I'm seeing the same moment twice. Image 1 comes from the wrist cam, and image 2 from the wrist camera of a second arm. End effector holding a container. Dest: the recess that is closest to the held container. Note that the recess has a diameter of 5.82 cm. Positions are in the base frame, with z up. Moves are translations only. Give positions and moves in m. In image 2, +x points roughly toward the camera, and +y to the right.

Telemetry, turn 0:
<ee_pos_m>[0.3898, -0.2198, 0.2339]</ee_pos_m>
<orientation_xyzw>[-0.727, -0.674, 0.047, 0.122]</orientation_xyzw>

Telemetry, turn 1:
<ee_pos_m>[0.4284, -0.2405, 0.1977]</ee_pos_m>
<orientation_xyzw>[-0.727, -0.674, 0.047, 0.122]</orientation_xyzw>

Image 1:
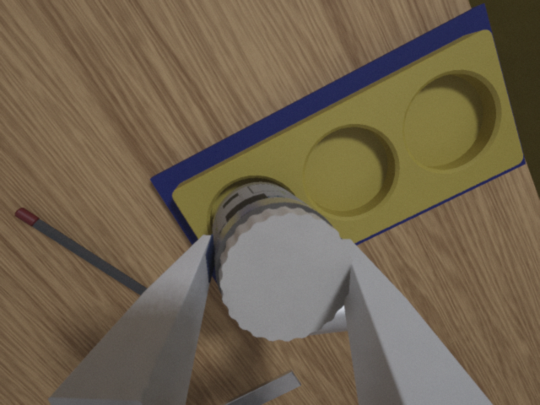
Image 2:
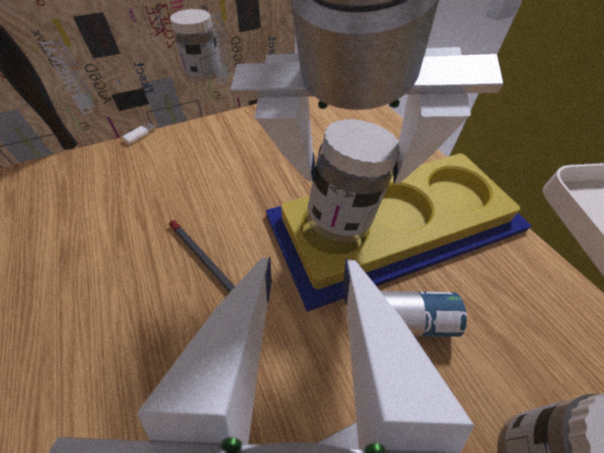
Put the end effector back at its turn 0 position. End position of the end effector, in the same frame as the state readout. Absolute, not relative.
[0.3898, -0.2198, 0.2339]
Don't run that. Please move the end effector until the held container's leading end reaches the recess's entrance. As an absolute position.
[0.4287, -0.2424, 0.1886]
